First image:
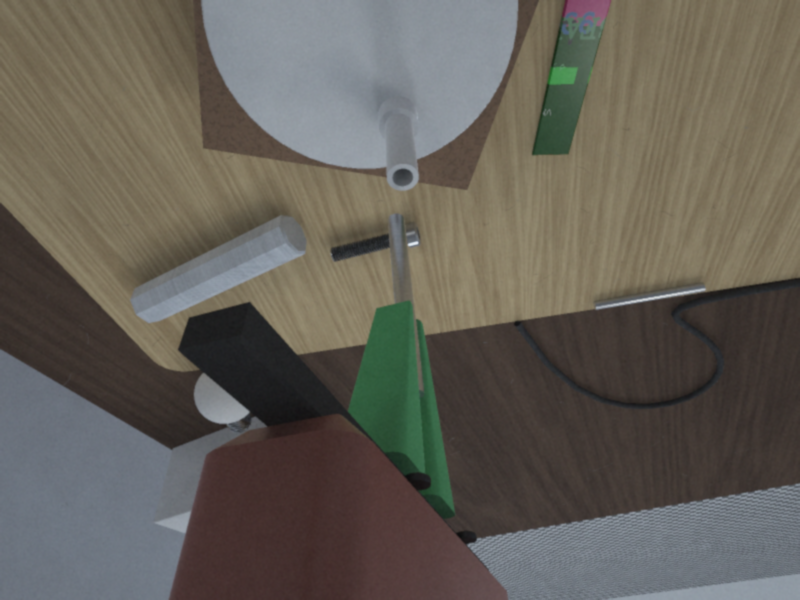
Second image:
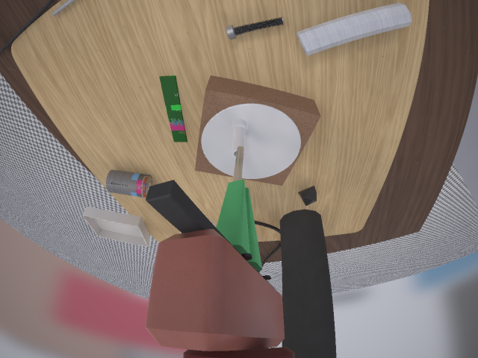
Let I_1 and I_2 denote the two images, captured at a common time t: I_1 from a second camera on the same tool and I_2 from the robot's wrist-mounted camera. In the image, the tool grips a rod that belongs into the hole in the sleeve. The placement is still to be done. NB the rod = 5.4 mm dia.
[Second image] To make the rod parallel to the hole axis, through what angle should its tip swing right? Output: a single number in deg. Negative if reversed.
-2
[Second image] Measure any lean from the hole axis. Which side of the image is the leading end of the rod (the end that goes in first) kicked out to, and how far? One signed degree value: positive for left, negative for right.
-2°
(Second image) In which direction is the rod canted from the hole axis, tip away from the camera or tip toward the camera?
away
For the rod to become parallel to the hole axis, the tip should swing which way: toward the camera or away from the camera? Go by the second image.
toward
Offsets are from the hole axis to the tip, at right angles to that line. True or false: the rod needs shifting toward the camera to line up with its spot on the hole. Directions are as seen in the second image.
False
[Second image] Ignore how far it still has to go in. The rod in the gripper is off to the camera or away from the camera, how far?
To the camera, 12 mm.
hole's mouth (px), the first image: [402, 177]
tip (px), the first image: [396, 220]
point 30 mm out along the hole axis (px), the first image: [407, 242]
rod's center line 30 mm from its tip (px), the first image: [403, 293]
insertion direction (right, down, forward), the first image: [-0.04, -0.74, 0.67]
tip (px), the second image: [240, 148]
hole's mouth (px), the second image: [237, 154]
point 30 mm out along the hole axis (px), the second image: [235, 183]
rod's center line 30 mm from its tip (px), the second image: [237, 178]
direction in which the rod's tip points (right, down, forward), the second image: [0.07, -0.73, 0.68]
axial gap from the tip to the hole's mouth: 6 mm
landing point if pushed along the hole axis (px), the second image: [241, 143]
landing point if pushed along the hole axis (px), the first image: [395, 207]
